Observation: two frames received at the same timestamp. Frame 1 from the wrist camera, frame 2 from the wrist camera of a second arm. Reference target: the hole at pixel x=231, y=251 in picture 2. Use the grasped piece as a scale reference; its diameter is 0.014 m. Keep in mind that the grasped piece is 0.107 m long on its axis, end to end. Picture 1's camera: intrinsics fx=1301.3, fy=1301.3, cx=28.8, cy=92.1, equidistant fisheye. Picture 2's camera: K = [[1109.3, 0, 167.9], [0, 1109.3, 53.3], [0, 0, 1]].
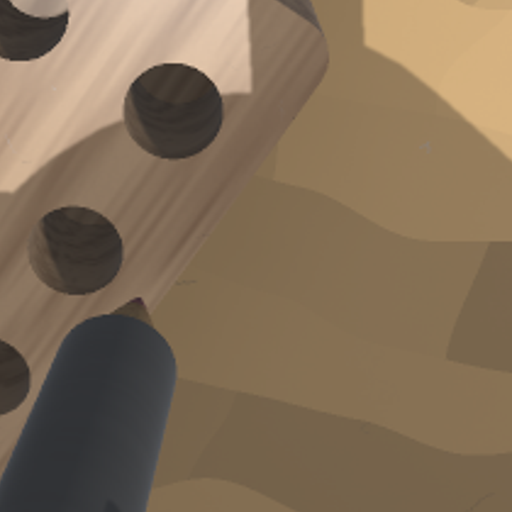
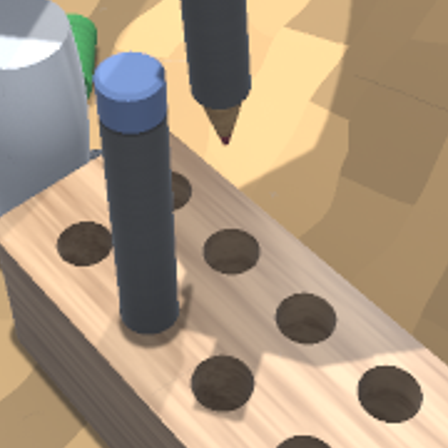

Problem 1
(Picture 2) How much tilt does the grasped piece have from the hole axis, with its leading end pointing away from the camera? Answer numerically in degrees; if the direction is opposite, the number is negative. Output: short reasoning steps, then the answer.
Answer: If it were straight, the grasped piece would be seen about 43° from end-on
It's seen about 40° from end-on
Its back end leans 43 - 40 = 3° toward the camera, so its leading end points away from the camera
Answer: 3

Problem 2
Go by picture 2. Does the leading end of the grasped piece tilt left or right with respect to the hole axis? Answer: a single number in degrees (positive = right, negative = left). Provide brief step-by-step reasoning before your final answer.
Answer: Leading end at [225, 143]
30 mm back along its center line: [218, 57]
If it were straight, that would be at [225, 51]
The difference has a component of 7.0 px left
At about 4.48 px/mm, that's 7.0 / 4.48 = 1.6 mm
Its back end leans asin(1.6 / 30) = 3° that way, so its leading end points right
Answer: 3

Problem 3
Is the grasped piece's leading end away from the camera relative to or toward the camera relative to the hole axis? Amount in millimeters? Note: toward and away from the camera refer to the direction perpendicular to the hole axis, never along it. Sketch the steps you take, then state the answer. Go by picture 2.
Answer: Picture 2: leading end at [225, 143], hole at [231, 251]
Picture 1: leading end at [138, 302], hole at [75, 251]
Let g be the gap along the axis, d the offset away from picture 2's camera, and s the offset to the right in picture 2
s ≈ -1.3 mm
In picture 2 it looks 25.6 mm out along the axis: 0.62 g + 0.79 d = 25.6
In picture 1 it looks 4.3 mm out along the axis: 0.4 g - 0.45 d + 0.8 s = 4.3
Solving: g = 26.5 mm, d = 11.6 mm
Answer: Away, 11.6 mm
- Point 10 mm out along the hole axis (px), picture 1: [68, 278]
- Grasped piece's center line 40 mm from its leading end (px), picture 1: [87, 453]
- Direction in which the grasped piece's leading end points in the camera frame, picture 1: [0.20, -0.23, 0.95]
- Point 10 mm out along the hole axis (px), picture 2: [231, 225]
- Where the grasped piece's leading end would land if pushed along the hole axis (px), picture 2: [226, 215]
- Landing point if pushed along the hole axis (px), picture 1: [148, 226]
